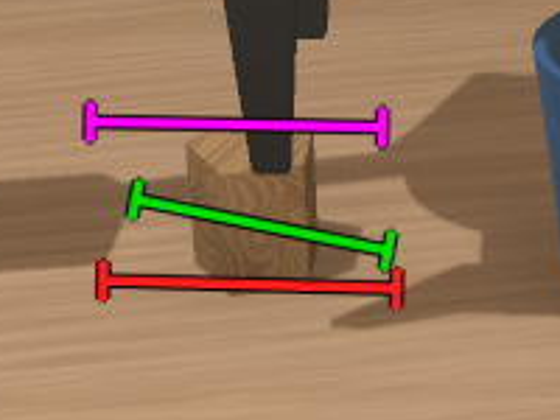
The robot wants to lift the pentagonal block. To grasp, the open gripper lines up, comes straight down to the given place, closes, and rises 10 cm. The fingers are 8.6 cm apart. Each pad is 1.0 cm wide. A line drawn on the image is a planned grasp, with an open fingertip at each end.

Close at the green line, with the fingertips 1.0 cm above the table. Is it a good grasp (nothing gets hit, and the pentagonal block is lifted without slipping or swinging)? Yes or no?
Yes
